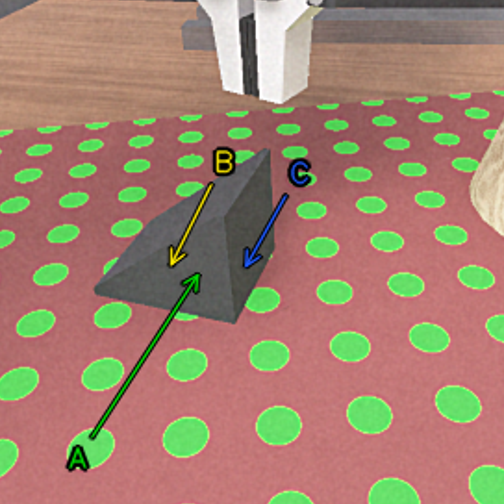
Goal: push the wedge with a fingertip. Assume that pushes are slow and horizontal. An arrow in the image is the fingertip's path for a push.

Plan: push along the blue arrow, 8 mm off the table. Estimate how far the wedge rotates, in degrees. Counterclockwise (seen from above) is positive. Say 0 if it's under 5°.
-41
